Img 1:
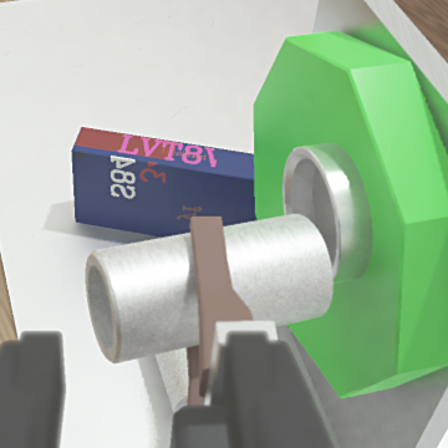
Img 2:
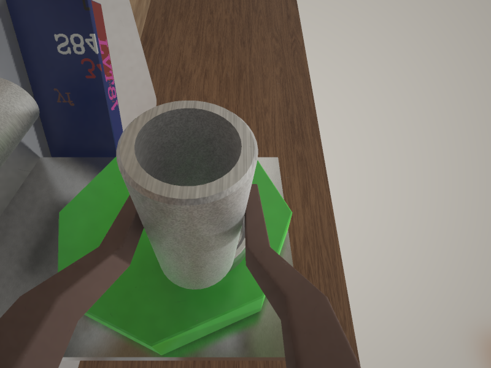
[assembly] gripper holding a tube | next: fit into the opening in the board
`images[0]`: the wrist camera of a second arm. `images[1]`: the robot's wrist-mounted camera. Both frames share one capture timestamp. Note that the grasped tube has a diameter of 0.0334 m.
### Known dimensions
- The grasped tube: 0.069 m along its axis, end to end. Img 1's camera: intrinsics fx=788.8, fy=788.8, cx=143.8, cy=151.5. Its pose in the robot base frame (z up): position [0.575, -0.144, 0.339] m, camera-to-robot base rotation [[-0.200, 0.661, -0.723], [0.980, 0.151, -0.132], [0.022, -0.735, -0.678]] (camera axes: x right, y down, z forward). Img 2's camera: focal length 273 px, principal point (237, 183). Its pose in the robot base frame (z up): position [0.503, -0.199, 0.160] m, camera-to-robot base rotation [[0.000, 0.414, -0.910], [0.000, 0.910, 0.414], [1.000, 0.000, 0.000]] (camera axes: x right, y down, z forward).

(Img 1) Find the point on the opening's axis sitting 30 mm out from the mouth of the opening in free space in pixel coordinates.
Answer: (224, 229)
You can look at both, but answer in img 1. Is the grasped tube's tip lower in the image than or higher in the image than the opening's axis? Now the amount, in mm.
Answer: 15.6 mm lower
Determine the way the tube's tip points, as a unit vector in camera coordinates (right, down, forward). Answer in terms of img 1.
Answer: [0.94, -0.14, 0.31]
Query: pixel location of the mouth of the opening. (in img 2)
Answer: (205, 224)
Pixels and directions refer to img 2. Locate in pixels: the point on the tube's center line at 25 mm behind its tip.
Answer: (195, 224)
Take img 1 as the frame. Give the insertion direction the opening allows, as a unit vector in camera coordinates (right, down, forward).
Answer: [0.97, -0.14, 0.18]
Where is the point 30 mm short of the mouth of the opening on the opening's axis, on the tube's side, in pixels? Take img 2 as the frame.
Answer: (199, 187)
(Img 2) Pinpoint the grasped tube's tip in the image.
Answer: (197, 250)
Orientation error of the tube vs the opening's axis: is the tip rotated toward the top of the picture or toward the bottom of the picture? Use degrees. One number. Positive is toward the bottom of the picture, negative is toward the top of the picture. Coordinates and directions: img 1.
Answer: -1
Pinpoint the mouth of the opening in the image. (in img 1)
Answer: (308, 216)
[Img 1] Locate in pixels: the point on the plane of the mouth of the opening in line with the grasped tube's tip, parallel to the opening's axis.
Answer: (330, 260)
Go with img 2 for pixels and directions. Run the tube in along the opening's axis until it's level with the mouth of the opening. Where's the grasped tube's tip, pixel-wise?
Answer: (199, 259)
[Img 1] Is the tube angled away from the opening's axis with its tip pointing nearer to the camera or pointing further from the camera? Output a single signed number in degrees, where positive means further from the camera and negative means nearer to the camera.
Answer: 8
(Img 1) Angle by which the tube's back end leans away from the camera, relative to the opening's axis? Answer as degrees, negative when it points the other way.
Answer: -8
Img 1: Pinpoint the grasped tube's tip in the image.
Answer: (304, 265)
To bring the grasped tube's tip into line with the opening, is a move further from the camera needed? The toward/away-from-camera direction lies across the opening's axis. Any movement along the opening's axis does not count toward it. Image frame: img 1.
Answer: Yes
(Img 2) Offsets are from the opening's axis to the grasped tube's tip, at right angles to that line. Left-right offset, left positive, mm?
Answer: 6.0 mm
